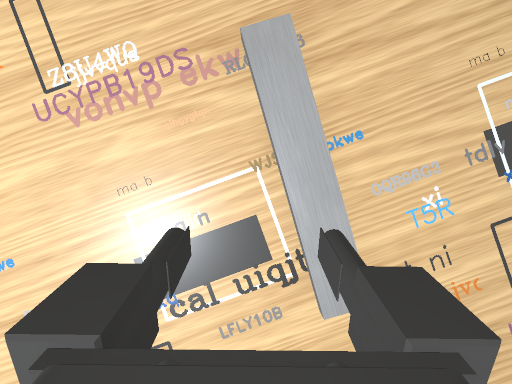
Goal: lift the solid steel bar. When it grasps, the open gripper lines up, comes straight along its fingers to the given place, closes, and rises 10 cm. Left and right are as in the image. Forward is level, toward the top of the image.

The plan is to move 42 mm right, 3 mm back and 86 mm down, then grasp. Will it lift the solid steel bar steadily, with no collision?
No
